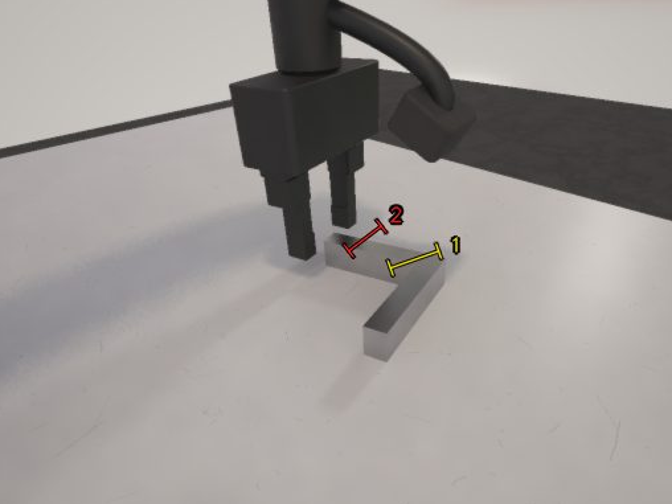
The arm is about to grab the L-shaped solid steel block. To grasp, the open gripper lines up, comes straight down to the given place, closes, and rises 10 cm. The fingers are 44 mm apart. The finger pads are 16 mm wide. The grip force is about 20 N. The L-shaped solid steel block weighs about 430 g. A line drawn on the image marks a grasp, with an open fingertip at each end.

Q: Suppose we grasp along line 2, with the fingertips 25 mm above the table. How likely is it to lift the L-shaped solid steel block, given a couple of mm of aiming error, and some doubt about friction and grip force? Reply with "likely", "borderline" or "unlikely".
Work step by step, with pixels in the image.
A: Open fingertips: (348, 250) and (381, 226)
Way in: clear.
Between the pads: nothing. They close 4 mm short of it.
Answer: unlikely
